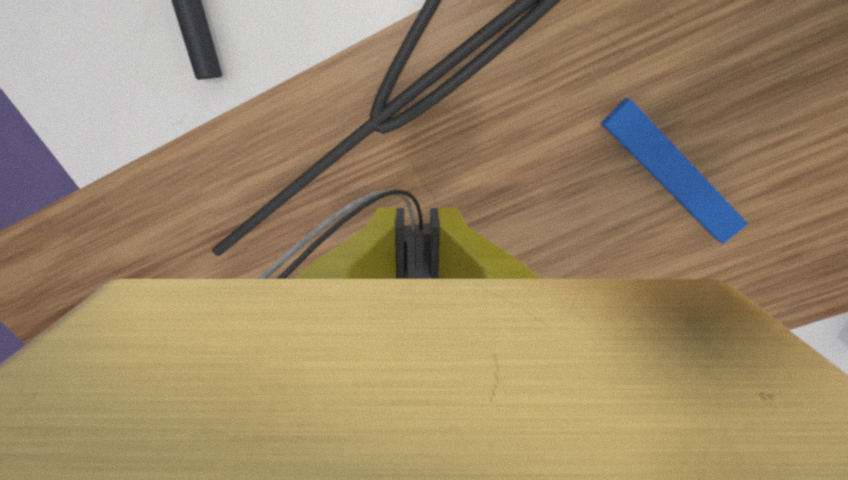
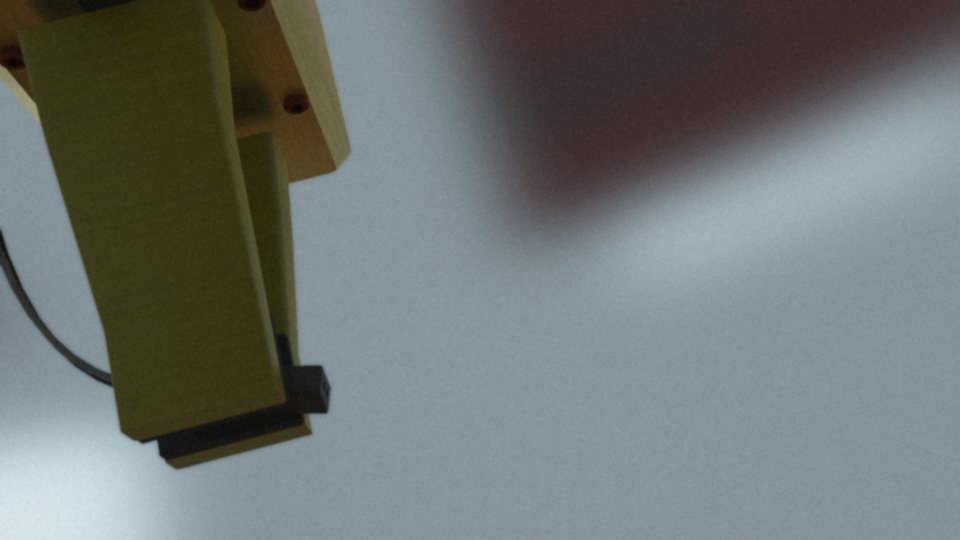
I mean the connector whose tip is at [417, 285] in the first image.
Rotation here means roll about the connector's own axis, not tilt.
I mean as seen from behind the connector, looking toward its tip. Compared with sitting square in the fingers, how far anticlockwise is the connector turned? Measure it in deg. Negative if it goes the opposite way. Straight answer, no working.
11
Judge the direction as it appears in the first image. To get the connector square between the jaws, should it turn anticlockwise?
No
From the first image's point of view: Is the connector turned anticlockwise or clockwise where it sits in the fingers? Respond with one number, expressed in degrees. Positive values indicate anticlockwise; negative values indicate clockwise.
11
